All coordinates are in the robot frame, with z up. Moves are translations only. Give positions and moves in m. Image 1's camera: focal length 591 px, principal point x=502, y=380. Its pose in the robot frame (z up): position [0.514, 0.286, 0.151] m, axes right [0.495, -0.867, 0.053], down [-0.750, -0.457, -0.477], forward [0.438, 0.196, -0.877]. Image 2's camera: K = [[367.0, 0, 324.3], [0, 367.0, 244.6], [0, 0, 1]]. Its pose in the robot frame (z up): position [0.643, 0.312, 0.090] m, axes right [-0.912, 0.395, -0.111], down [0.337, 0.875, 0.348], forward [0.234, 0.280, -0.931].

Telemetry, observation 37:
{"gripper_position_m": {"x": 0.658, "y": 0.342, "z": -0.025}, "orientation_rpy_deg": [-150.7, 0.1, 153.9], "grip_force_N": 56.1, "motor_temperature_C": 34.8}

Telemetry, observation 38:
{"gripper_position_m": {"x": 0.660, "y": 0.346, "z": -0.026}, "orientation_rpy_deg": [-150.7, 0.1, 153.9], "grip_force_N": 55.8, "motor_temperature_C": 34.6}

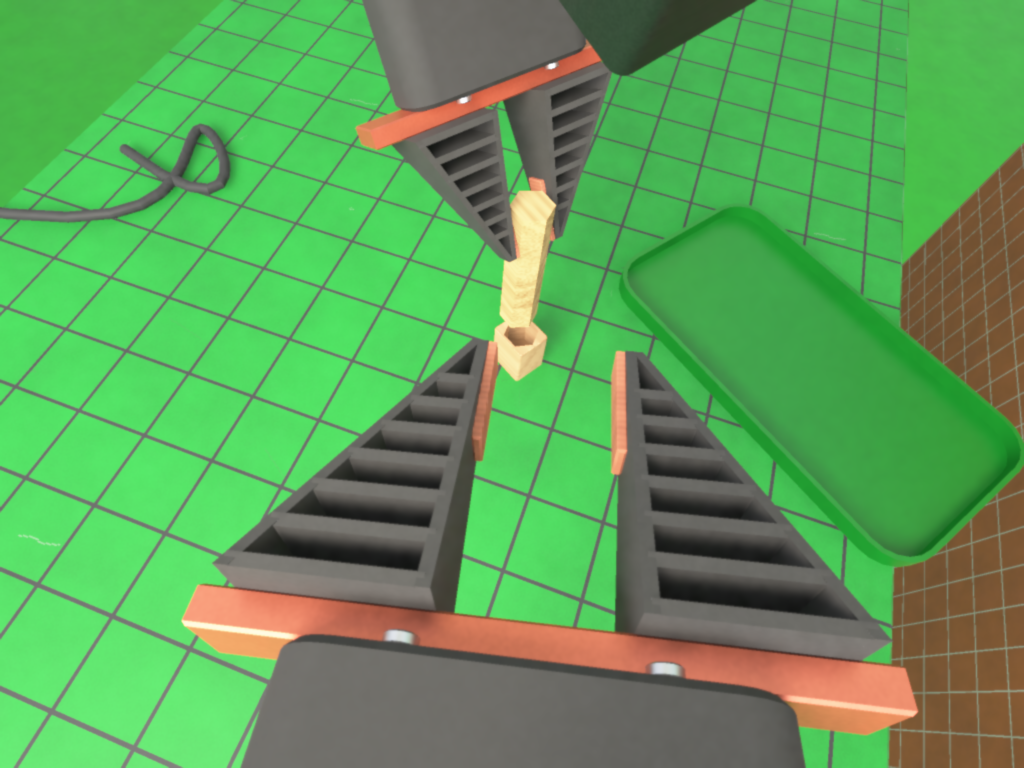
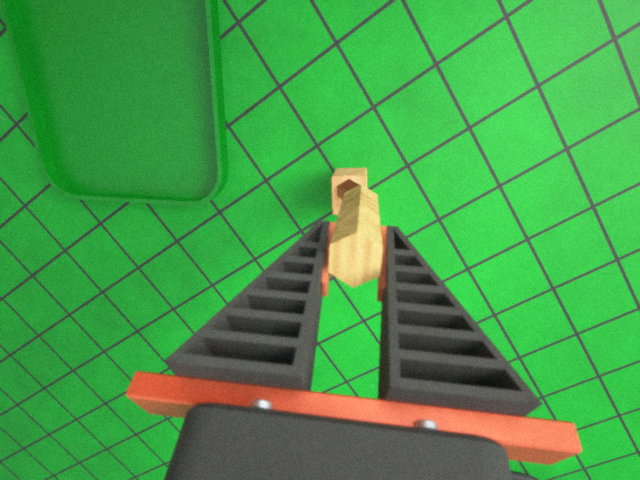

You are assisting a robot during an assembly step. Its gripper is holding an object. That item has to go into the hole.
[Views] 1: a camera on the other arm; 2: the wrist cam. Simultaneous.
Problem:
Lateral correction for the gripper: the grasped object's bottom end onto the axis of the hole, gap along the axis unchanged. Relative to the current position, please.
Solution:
{"x": 0.007, "y": 0.000, "z": 0.000}

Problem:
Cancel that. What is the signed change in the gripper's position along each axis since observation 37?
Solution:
{"x": 0.002, "y": 0.004, "z": -0.001}

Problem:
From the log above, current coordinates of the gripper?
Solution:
{"x": 0.660, "y": 0.346, "z": -0.026}
